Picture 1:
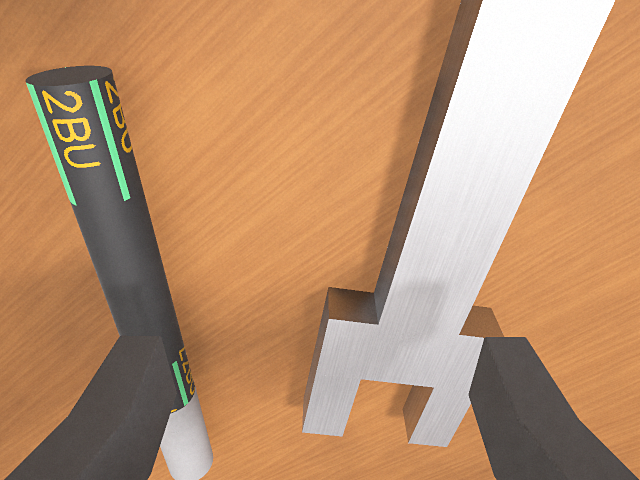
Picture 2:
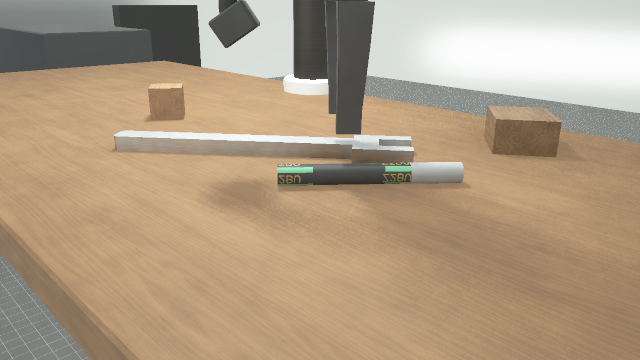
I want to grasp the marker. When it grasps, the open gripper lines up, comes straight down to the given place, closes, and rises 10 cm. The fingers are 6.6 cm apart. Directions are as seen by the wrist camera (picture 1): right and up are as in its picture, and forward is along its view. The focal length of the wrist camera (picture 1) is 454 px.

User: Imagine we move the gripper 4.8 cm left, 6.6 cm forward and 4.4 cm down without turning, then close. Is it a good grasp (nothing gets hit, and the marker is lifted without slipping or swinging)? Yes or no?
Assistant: Yes

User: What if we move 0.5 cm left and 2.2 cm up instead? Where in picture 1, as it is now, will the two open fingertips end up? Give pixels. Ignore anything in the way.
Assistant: (148, 264) and (454, 265)

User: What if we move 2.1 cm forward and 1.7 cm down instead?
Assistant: (196, 406) and (447, 407)

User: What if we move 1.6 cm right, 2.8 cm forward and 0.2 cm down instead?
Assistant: (259, 347) and (498, 348)

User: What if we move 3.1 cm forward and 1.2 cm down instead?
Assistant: (205, 378) and (438, 379)
